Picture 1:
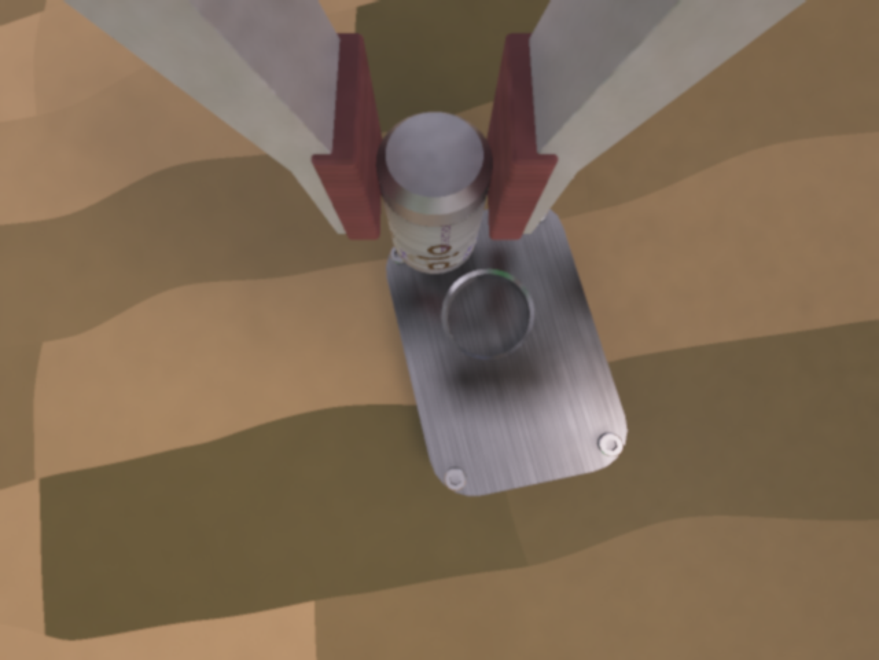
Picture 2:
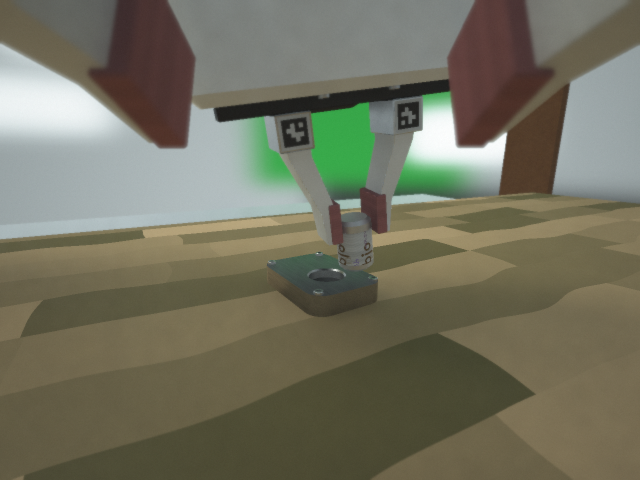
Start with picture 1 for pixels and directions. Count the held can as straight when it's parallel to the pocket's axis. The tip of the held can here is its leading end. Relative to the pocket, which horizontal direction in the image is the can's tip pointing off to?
Left

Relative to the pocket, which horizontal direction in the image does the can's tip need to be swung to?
Right

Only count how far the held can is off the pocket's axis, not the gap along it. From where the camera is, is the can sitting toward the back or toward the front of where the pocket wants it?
back

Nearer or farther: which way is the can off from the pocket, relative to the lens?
Farther

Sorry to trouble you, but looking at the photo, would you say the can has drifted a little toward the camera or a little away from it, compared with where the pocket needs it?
away

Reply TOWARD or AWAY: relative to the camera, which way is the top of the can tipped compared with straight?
AWAY

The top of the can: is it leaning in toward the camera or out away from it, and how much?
Out away from the camera, 3 degrees

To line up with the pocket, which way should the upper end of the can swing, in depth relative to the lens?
Toward the lens

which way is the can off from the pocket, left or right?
left

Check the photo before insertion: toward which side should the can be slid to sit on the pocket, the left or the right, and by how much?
The right, 7 mm

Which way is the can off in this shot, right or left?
It's off to the left.
